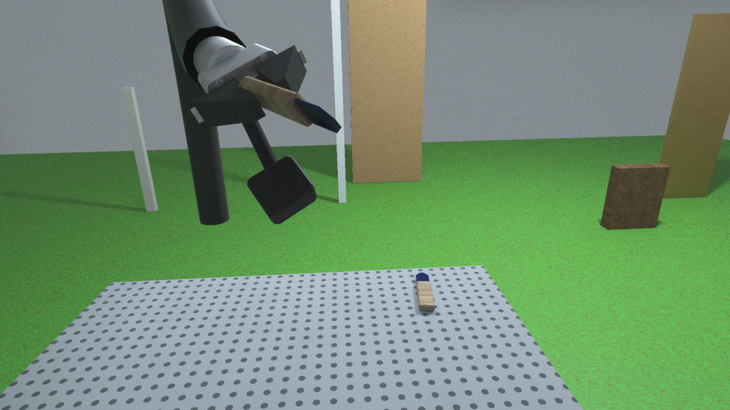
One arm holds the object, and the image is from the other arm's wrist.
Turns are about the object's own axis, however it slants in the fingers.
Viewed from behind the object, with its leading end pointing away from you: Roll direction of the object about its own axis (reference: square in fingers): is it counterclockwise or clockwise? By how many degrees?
Clockwise, 15 degrees
